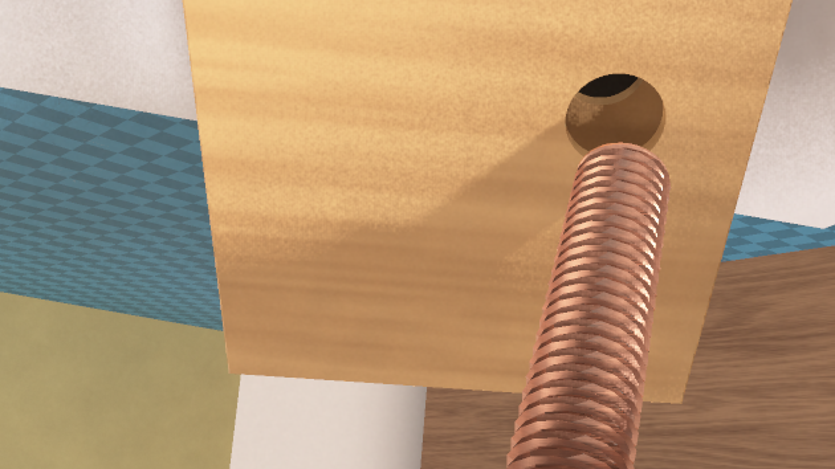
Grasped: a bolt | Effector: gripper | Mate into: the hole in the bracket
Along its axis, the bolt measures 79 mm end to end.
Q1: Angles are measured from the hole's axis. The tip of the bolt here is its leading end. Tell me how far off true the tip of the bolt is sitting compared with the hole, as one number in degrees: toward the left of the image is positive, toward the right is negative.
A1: -14°
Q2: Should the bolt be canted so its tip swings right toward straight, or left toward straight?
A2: Left
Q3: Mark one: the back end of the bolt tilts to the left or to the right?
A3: left
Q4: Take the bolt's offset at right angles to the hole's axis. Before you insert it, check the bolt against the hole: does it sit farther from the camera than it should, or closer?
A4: Farther
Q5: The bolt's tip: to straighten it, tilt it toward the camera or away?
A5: Away, by 8°.
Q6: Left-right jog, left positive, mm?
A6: -1 mm
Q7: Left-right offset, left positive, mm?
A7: 1 mm
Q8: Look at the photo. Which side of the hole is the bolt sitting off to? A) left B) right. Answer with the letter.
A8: A
